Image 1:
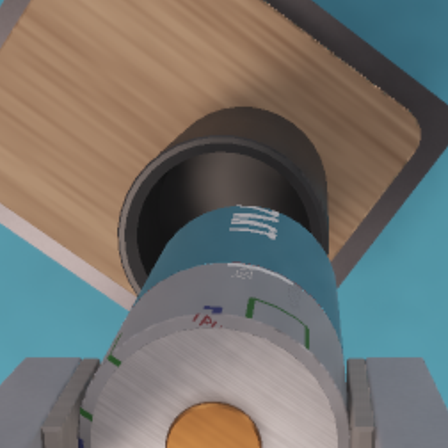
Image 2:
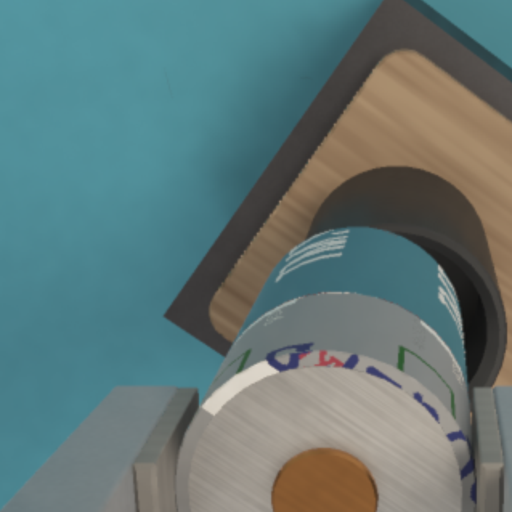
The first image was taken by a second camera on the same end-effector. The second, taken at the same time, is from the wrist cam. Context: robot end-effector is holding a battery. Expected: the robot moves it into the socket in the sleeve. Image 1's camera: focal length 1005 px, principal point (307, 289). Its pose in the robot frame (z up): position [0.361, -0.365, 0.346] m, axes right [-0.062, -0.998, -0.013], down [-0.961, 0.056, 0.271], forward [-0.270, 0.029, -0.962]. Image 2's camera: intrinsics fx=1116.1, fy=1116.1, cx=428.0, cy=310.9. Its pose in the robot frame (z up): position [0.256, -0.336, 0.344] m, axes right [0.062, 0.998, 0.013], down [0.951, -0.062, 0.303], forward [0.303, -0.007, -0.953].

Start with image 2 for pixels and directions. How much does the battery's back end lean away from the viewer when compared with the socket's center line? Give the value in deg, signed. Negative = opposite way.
-1

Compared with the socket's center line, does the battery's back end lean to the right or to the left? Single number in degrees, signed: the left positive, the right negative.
1

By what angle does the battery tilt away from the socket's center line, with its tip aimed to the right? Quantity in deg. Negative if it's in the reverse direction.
1

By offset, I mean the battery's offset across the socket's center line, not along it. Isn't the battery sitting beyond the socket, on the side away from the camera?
No

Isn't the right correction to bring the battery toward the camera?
No

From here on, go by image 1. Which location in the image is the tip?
(244, 295)

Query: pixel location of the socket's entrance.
(223, 241)

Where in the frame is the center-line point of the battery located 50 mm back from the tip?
(221, 408)

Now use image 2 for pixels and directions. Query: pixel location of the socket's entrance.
(392, 336)

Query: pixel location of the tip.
(359, 326)

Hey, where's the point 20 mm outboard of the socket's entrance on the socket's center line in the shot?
(390, 377)

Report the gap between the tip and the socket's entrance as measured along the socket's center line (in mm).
14.4 mm

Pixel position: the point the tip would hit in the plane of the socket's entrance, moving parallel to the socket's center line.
(362, 300)

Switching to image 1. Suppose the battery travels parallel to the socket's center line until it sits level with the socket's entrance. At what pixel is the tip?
(250, 275)

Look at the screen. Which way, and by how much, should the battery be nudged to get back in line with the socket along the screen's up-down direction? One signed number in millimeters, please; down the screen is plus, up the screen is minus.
-6.6 mm

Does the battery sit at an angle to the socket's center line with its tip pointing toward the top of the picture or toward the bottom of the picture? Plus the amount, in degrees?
up, 1°

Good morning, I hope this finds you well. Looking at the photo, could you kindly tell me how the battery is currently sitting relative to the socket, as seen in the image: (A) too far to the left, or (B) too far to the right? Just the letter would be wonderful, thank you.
B
